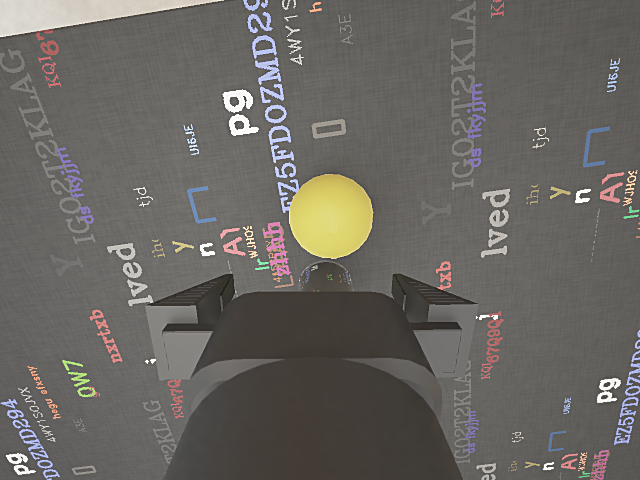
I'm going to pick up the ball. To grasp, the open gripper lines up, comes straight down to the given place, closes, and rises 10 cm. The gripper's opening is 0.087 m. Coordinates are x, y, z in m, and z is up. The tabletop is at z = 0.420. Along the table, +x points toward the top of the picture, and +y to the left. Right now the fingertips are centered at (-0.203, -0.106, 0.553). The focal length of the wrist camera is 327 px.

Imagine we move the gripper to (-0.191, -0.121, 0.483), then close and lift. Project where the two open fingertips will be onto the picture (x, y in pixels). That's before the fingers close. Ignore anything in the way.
(274, 226) and (391, 226)

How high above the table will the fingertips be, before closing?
0.063 m

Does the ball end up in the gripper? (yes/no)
no
